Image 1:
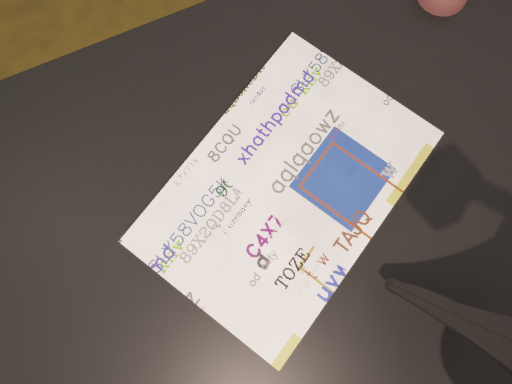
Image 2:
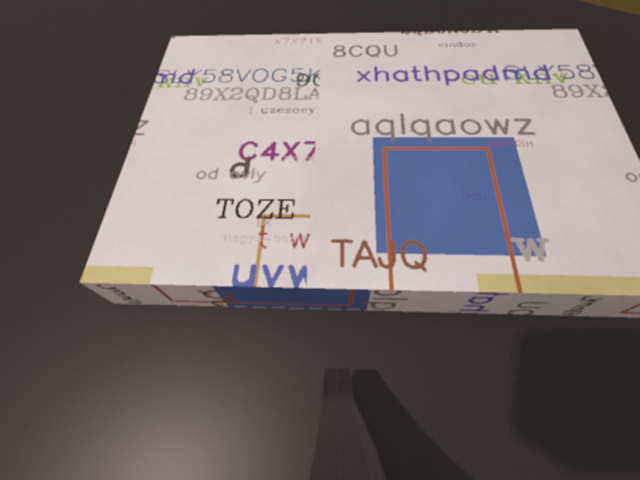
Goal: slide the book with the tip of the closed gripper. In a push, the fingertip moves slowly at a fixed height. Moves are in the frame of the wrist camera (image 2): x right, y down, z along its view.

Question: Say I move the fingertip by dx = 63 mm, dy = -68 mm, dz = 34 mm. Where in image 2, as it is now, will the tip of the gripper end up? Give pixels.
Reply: (483, 185)

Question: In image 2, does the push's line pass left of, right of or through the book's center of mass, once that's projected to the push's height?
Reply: Right of it

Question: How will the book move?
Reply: It slides, and turns counterclockwise by about 25° (seen from above).
